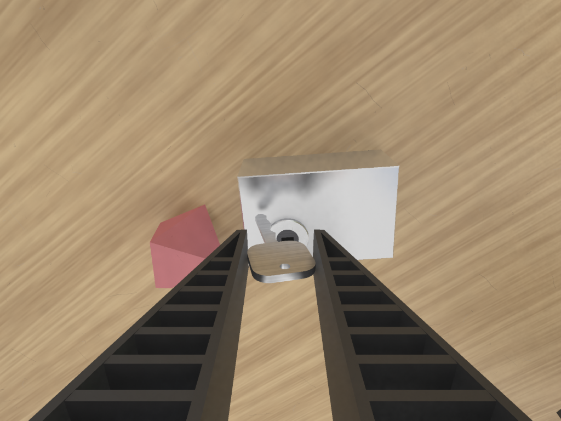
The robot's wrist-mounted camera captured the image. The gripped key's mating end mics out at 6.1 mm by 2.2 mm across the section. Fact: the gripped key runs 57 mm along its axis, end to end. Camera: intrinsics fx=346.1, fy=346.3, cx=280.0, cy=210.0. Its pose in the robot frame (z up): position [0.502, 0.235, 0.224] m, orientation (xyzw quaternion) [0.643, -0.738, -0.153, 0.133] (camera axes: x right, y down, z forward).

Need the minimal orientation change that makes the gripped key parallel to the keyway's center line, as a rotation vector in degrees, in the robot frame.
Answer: [-13, 1, 0]

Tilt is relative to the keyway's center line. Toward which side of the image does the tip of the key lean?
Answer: Left

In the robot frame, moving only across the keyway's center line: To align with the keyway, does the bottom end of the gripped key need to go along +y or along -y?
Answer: -y

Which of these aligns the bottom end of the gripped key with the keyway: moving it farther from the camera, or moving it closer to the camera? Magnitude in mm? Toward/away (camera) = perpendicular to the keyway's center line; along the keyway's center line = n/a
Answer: 15 mm farther

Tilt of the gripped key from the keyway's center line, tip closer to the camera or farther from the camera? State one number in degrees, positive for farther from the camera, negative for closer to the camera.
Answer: +1
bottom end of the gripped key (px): (260, 215)
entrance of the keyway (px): (287, 239)
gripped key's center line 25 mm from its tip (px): (270, 237)
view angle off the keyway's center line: 28 degrees
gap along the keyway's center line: 3 mm
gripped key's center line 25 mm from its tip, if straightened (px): (257, 238)
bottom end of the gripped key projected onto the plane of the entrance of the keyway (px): (260, 213)
